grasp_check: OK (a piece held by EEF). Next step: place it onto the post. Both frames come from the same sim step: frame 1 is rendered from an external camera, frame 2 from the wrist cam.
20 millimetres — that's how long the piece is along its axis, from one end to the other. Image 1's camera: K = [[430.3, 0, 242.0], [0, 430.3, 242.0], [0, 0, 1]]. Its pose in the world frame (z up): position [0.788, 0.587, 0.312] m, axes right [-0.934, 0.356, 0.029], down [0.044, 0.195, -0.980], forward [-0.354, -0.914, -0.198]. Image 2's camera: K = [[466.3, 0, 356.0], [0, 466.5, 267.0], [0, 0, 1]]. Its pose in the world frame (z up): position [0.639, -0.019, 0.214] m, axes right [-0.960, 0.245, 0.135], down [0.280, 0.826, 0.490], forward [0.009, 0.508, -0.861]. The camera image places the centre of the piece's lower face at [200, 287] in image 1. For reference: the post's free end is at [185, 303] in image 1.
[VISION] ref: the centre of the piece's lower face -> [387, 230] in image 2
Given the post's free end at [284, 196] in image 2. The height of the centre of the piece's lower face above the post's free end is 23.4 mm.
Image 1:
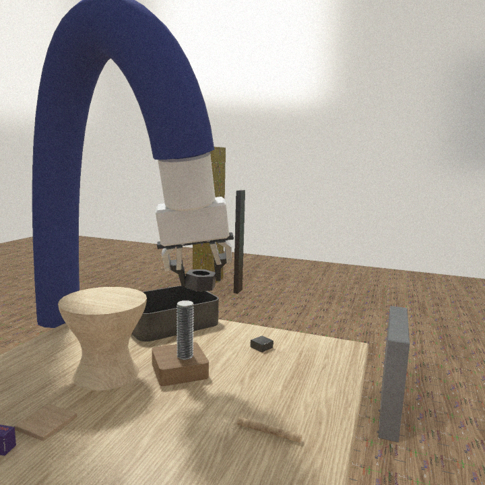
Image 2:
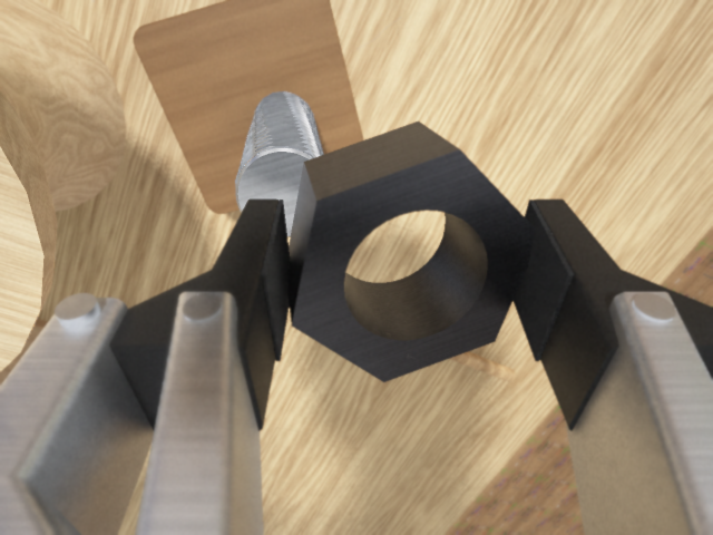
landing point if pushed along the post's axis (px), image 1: [200, 302]
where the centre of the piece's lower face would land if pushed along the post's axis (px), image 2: [369, 190]
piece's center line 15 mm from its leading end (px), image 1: [200, 276]
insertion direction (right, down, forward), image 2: [-0.13, -0.49, 0.86]

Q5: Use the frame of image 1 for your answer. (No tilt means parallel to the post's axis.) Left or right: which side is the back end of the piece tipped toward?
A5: Right

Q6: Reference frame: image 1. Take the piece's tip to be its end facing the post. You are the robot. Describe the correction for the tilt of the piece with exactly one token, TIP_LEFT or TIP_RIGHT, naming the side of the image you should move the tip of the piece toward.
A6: TIP_RIGHT
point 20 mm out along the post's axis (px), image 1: [185, 289]
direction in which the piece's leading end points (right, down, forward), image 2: [-0.19, -0.48, 0.86]

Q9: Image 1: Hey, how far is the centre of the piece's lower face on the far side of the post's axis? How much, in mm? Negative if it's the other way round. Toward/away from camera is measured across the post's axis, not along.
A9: 0.5
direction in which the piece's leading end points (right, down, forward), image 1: [-0.08, 0.98, 0.18]
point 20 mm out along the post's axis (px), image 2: [284, 230]

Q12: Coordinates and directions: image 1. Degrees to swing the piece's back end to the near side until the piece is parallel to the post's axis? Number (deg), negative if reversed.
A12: 0.7

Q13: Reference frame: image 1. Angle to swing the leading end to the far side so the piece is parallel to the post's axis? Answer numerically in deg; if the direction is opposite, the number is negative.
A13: 0.7
